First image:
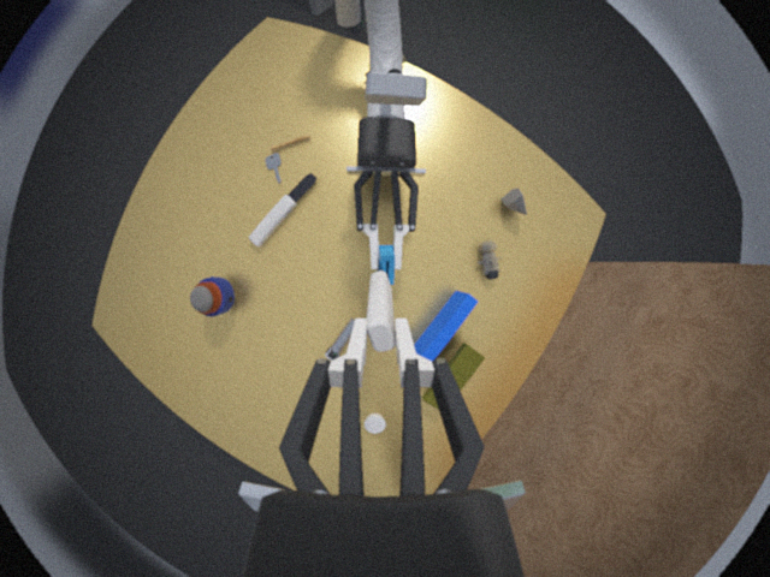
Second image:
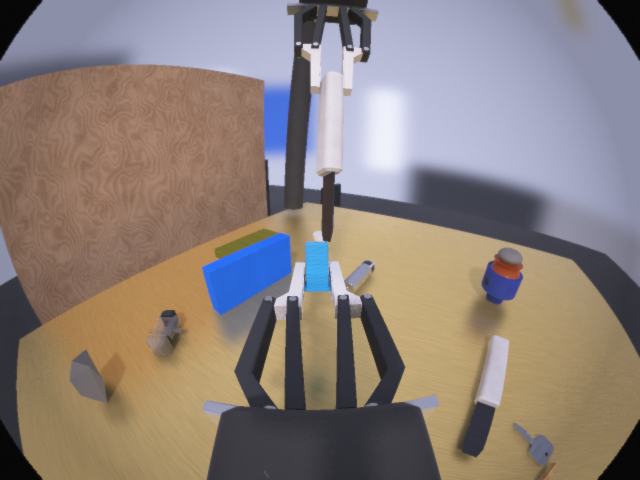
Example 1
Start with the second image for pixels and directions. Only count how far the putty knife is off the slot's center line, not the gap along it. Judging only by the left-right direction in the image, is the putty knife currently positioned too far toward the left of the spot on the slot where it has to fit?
No
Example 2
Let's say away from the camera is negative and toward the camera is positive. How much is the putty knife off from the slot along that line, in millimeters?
+7 mm
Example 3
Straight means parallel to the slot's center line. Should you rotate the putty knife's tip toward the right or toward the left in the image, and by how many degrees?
Toward the right, 3°
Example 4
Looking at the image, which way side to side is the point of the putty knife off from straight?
Left
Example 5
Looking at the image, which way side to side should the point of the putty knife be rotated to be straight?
Right
